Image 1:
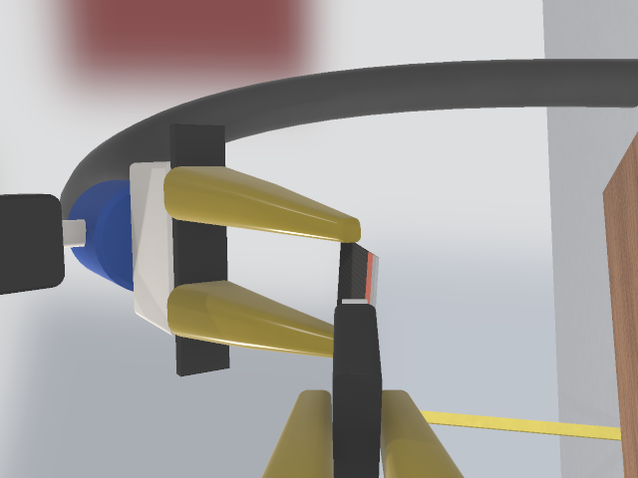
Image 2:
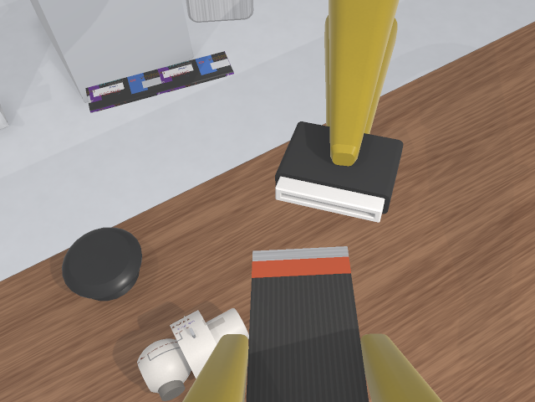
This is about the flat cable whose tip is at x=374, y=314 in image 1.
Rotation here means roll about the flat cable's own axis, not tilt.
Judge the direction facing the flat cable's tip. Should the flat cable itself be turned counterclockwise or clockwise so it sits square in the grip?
Counterclockwise
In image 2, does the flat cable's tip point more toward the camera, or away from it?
Away
